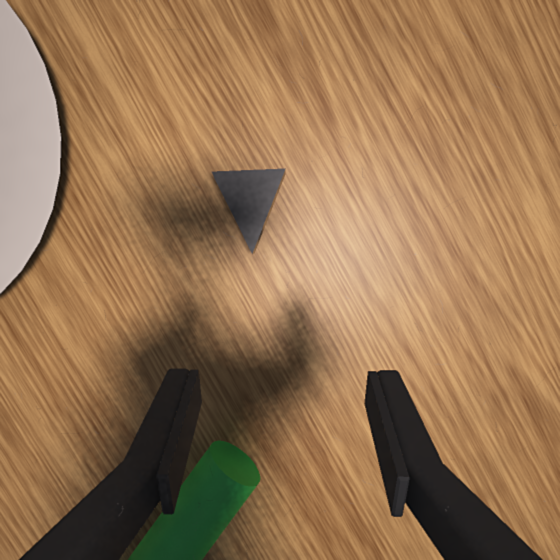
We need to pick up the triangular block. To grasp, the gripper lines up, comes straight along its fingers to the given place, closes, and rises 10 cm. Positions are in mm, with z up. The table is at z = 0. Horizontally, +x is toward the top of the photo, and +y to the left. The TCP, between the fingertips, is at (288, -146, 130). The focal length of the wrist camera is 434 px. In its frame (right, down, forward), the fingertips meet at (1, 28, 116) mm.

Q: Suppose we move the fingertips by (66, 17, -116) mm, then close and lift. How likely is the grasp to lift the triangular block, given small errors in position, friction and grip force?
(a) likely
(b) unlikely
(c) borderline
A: a

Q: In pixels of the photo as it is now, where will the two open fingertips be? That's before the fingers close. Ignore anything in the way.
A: (209, 187) and (293, 187)
